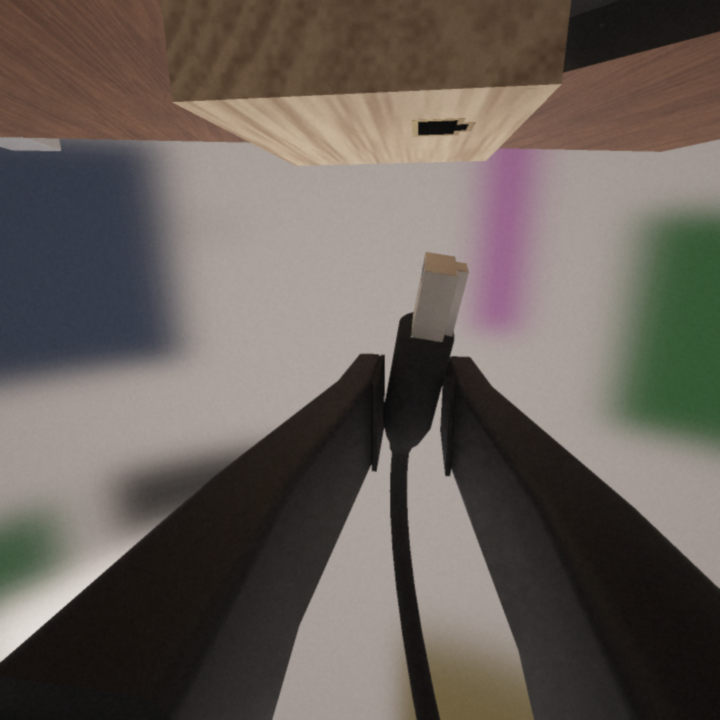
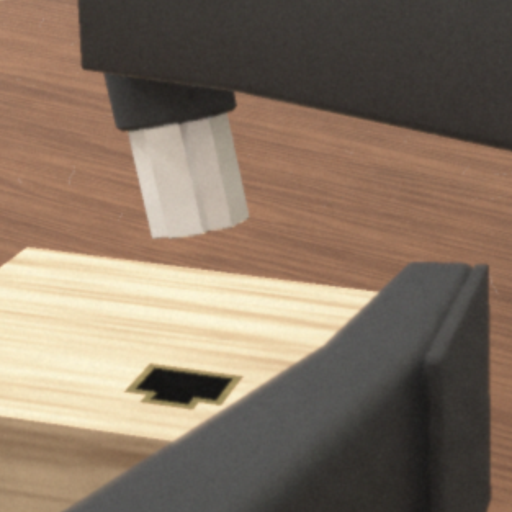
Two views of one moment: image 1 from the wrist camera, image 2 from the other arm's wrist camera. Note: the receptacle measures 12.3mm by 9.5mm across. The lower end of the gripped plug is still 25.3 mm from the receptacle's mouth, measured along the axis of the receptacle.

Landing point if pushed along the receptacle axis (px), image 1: (447, 123)
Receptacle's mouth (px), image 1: (436, 128)
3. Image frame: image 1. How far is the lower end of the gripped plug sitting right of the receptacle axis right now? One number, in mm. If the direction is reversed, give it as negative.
2.0
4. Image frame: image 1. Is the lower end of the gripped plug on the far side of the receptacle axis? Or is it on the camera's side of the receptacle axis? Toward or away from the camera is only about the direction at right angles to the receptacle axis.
Camera's side
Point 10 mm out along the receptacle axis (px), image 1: (434, 183)
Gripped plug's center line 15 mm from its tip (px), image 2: (177, 120)
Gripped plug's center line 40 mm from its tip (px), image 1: (407, 413)
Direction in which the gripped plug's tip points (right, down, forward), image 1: [0.11, -0.83, -0.54]
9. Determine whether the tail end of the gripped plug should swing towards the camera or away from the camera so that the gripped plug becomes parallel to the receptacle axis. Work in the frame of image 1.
Towards
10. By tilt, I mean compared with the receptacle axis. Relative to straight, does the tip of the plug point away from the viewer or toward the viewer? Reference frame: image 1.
toward
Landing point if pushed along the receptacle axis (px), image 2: (205, 393)
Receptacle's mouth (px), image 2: (184, 384)
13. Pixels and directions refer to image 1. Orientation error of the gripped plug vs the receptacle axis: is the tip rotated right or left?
Right
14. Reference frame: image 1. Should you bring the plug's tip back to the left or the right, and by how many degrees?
The left, 9.3°
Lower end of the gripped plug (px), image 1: (441, 263)
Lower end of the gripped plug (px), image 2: (201, 229)
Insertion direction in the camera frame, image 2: [-0.07, 0.92, 0.40]
